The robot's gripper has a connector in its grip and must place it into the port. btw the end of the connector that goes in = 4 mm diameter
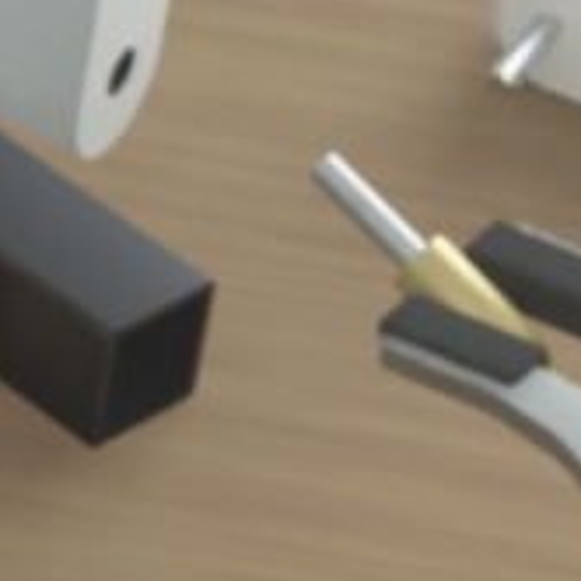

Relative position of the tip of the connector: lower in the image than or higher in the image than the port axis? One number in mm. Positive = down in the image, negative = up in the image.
0
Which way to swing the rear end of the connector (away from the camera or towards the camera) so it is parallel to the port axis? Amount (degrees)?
Away, 3°
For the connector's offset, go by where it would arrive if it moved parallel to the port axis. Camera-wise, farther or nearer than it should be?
Farther
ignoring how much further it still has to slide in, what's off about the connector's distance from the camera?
it's too far
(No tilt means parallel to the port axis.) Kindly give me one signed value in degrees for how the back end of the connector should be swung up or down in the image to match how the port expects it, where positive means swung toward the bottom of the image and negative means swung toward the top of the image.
-19°
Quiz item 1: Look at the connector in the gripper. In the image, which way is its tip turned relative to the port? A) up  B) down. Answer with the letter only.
A
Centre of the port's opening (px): (121, 71)
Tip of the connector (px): (320, 164)
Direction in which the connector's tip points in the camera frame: [-0.61, -0.70, 0.38]
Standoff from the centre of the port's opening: 23 mm
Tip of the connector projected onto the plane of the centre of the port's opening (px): (159, 92)
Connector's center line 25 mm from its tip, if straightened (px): (502, 245)
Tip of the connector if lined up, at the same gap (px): (285, 144)
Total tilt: 20°
